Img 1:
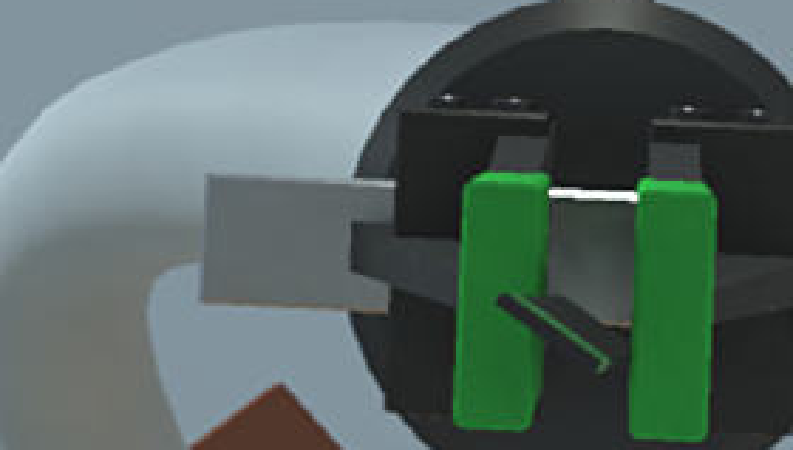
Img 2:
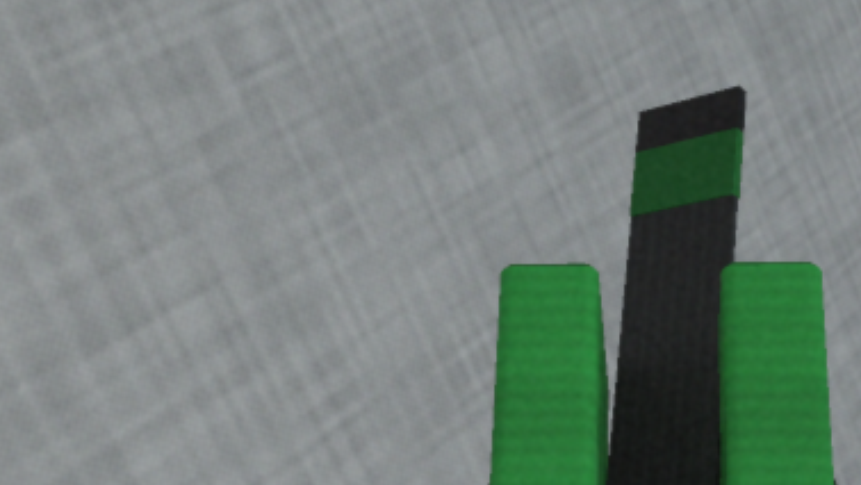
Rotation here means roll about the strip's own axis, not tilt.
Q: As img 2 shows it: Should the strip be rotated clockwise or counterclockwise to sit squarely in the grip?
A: clockwise
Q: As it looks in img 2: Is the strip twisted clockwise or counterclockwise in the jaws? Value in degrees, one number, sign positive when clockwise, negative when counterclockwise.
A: -32
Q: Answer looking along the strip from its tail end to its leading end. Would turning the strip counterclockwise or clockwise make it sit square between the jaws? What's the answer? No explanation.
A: clockwise
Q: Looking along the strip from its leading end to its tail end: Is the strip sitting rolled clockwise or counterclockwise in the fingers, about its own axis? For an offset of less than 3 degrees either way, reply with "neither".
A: clockwise
